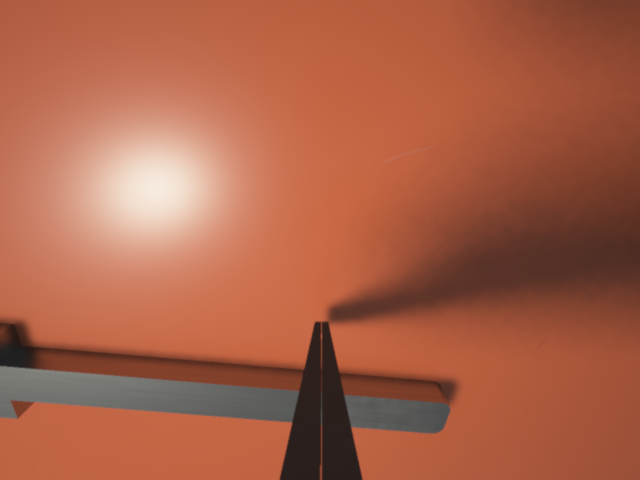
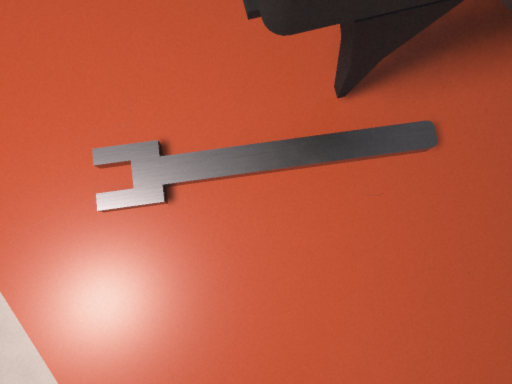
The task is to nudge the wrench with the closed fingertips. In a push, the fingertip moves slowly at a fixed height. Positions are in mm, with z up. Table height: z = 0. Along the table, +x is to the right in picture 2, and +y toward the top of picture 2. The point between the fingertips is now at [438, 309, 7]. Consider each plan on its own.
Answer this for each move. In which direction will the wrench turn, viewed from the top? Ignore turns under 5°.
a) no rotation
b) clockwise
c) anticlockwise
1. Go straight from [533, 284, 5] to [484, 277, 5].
a
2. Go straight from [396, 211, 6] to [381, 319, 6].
c
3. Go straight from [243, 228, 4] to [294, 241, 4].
a
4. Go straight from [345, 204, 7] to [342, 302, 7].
b
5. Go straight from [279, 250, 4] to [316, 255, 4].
a
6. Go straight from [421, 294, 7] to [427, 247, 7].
b
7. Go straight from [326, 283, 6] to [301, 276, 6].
a
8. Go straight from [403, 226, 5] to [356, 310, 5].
c
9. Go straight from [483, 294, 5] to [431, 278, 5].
a
